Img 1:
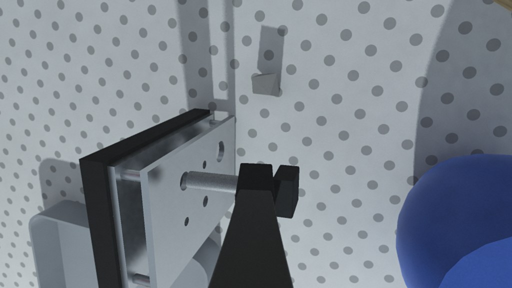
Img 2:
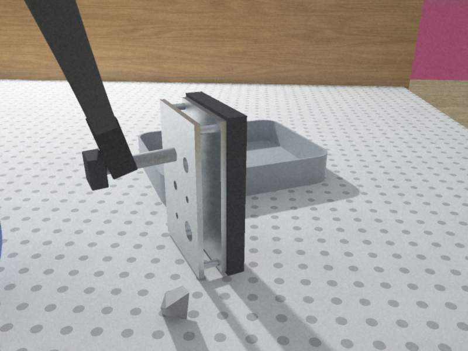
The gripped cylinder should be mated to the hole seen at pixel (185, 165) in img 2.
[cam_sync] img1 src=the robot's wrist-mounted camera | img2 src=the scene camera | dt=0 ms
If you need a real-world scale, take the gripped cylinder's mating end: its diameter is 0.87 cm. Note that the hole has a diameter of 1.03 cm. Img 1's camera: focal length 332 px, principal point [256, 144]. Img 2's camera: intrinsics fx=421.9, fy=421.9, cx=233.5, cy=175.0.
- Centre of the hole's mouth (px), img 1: [184, 181]
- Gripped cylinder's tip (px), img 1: [190, 179]
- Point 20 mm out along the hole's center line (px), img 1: [219, 186]
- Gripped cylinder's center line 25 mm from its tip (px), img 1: [239, 185]
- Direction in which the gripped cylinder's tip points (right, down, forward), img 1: [-0.96, -0.07, 0.25]
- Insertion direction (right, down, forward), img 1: [-0.96, -0.11, 0.26]
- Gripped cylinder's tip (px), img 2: [174, 154]
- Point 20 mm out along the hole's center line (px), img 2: [155, 170]
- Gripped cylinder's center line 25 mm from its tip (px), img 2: [133, 161]
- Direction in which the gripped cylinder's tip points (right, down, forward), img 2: [0.89, -0.20, 0.42]
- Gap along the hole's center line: 9.3 mm
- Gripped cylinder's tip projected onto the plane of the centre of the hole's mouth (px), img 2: [188, 151]
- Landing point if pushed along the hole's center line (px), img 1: [172, 177]
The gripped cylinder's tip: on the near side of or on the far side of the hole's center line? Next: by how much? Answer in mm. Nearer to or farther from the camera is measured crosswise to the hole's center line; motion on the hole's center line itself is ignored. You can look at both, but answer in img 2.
11.0 mm to the near side
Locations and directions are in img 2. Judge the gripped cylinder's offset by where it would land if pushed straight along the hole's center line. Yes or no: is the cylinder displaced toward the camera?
Yes
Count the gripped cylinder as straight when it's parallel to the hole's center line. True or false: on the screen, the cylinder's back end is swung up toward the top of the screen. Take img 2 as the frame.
False
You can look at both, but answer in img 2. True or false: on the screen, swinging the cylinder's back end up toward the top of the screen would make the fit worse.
False
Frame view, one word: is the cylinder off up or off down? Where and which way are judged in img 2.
up
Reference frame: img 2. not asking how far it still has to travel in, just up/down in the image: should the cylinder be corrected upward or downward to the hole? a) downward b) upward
a
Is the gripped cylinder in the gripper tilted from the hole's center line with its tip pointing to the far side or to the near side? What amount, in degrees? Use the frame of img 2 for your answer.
1 degree to the far side
